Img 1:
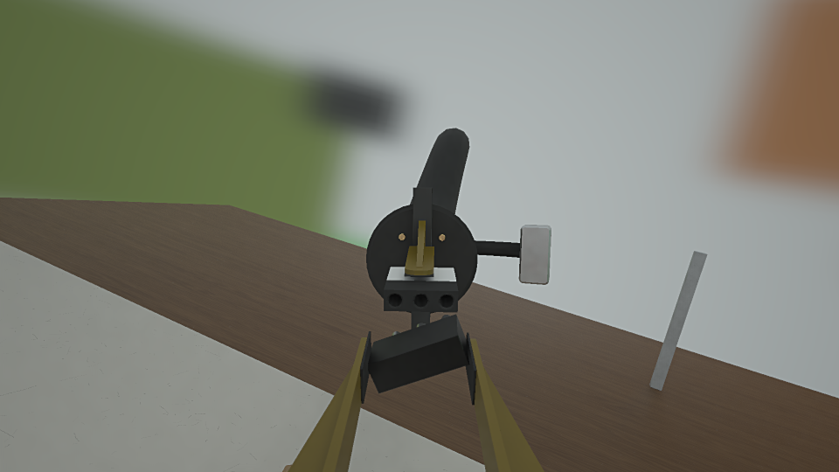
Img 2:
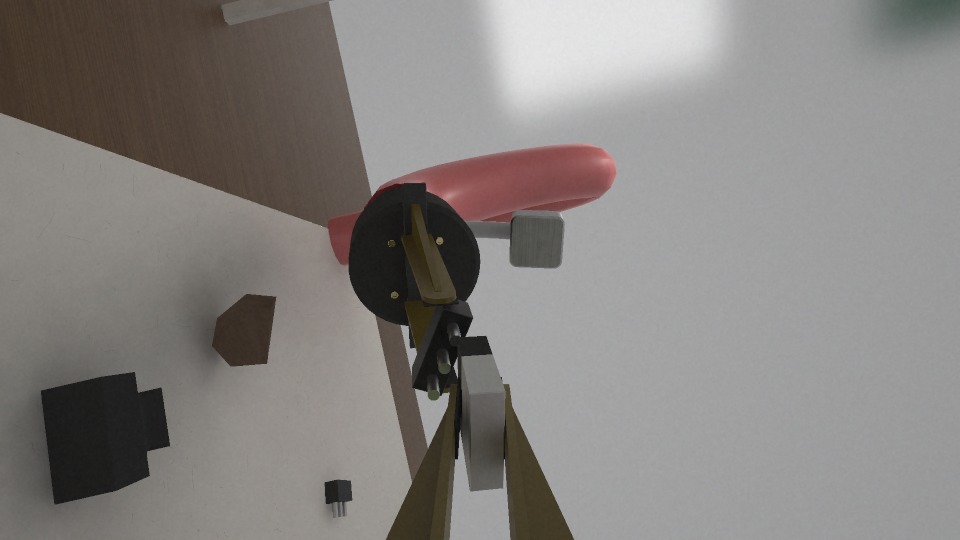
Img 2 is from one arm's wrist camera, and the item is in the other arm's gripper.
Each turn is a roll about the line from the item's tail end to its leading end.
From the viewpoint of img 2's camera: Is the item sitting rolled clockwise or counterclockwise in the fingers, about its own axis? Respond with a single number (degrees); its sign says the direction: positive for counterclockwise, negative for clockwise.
-22
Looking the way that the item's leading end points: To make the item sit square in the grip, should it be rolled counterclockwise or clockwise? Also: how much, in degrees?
Clockwise, 22°
